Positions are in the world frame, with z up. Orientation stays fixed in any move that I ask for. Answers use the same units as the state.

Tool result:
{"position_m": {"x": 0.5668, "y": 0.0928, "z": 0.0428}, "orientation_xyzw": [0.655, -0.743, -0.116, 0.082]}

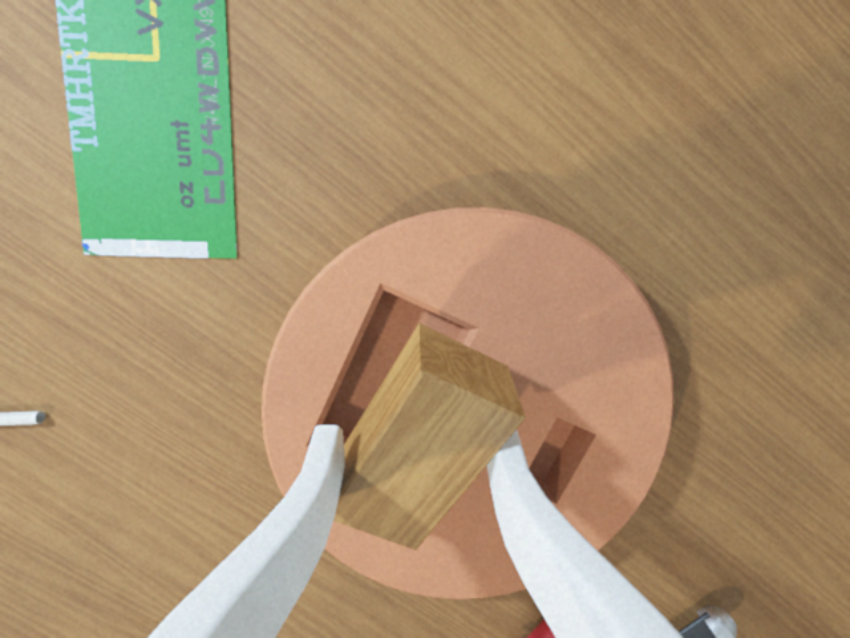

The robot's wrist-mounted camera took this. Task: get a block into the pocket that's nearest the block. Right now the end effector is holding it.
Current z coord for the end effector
0.0428

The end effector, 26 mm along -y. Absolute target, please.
{"x": 0.5668, "y": 0.0668, "z": 0.0428}
